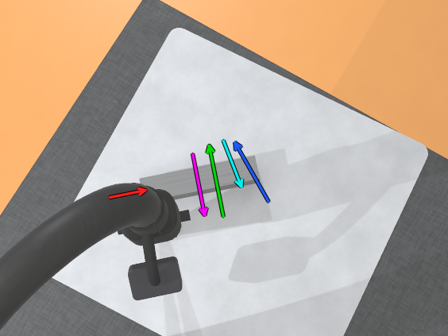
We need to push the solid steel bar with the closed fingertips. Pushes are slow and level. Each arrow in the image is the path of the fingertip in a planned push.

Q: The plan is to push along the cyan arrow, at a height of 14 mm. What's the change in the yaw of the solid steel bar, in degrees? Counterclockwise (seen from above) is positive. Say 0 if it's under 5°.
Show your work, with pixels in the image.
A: The push goes from (223, 140) to (241, 186).
In the image, it goes mostly down.
The center of mass is at (200, 180).
The push's line passes right of the center of mass.
Pushing down, right of the center of mass, turns it clockwise.
Answer: -29
